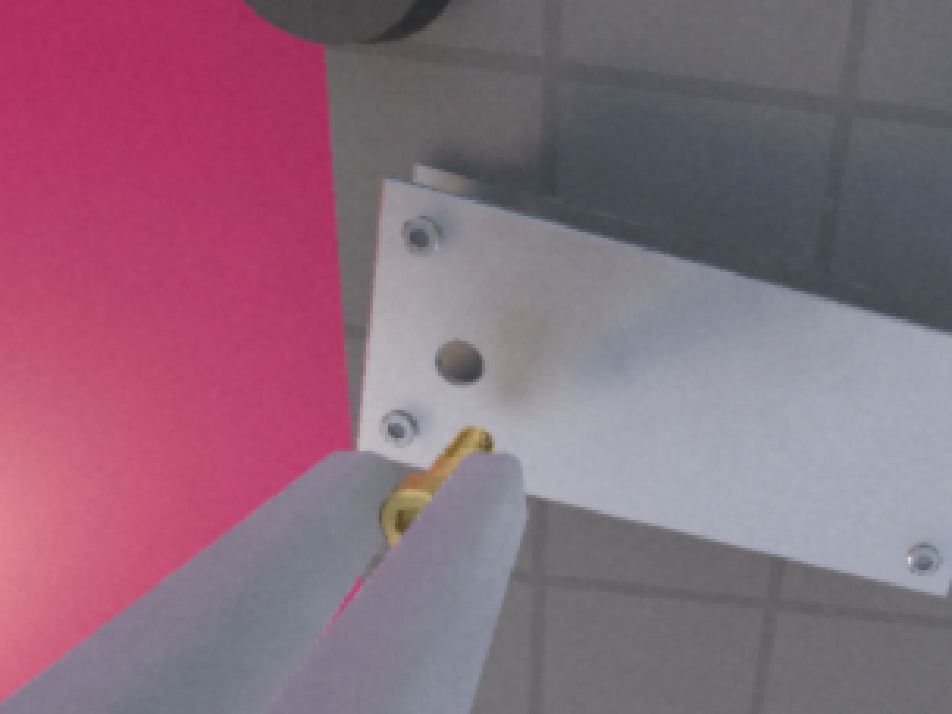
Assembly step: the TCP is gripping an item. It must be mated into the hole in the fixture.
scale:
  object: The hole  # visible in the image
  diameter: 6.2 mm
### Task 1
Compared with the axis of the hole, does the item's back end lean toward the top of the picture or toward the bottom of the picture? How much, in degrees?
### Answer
Unclear from this view: somewhere between 14 deg up and 21 deg down. A closer look or another angle would help.

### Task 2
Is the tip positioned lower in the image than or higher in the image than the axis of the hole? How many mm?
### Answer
Lower, 7.5 mm
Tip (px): (475, 443)
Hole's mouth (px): (459, 363)
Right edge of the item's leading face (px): (495, 444)
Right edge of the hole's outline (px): (483, 364)
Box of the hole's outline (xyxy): [435, 340, 484, 386]
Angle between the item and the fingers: 1 deg
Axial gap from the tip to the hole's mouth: 8.4 mm
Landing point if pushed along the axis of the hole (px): (492, 418)
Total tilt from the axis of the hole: 1 deg
